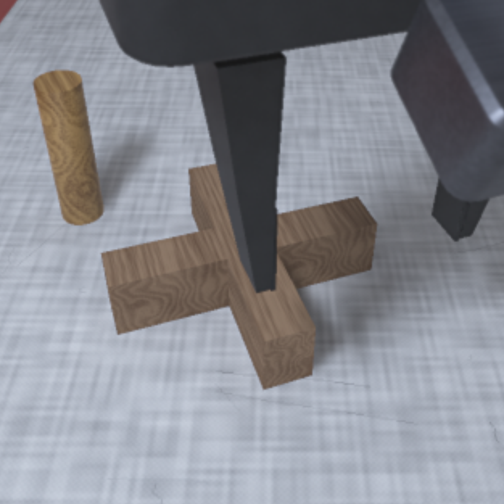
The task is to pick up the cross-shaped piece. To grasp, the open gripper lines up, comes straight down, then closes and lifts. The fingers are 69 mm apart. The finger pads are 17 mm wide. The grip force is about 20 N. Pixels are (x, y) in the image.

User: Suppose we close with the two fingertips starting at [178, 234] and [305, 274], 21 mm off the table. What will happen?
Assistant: It's held firmly, and lifts cleanly.
